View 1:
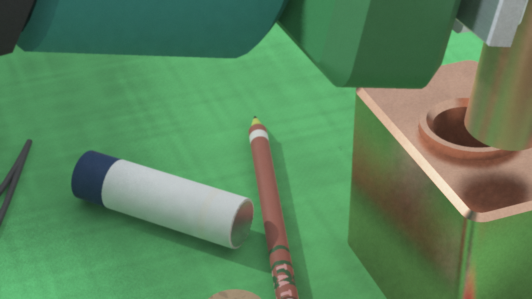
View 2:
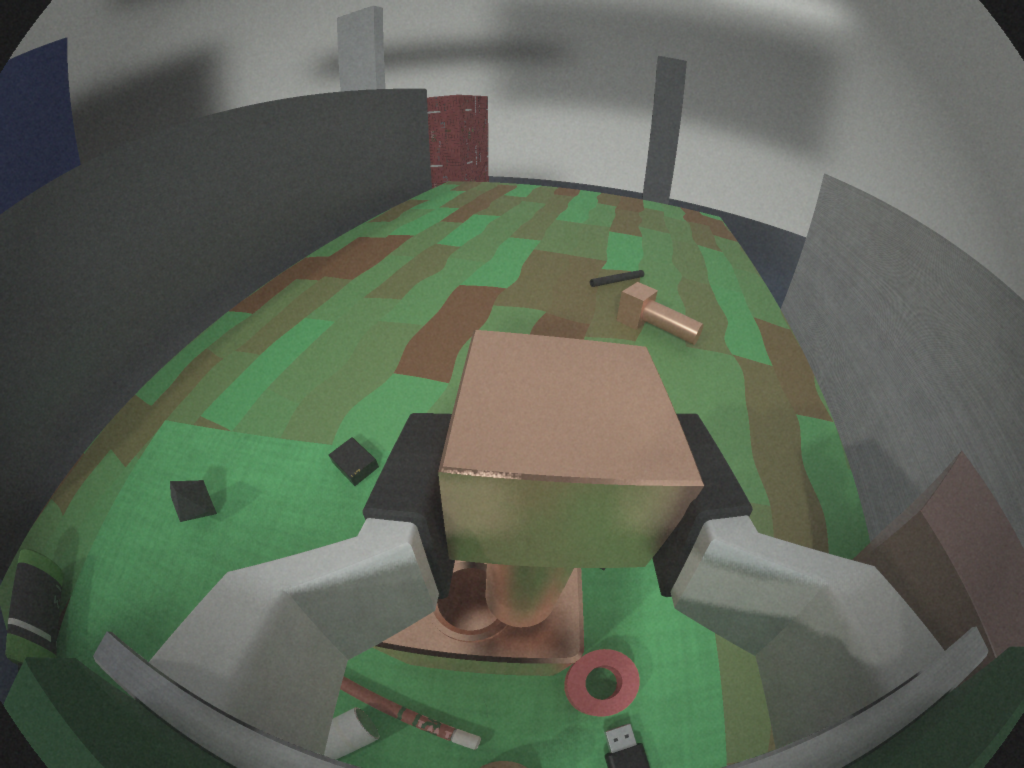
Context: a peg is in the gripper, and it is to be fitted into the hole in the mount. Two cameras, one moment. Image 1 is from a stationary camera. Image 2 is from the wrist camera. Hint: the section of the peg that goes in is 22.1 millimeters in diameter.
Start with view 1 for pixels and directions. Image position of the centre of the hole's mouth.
[471, 121]
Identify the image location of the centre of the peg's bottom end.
[502, 127]
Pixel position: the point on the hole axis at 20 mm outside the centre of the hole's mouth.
[479, 64]
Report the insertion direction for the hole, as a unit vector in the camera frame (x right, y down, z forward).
[0.00, 0.82, 0.57]
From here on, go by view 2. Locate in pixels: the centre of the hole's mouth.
[469, 596]
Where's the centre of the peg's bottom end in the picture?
[520, 595]
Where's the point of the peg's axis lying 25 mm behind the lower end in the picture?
[529, 562]
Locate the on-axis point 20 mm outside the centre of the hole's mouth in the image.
[463, 578]
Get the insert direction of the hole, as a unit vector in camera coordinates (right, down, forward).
[-0.01, 0.74, 0.67]
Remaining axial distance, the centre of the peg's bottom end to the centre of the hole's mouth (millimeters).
9 mm
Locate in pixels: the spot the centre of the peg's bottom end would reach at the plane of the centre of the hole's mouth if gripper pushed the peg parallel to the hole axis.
[520, 601]
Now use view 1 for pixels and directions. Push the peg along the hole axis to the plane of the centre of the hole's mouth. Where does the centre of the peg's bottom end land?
[499, 152]
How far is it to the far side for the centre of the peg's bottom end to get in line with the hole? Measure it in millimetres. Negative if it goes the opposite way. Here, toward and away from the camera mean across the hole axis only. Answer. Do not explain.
+14
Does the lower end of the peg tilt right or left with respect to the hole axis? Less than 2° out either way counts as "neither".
Left
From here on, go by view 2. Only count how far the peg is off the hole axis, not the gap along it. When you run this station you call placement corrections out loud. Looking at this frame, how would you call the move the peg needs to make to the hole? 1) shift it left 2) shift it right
1
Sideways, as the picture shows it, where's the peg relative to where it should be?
Too far right
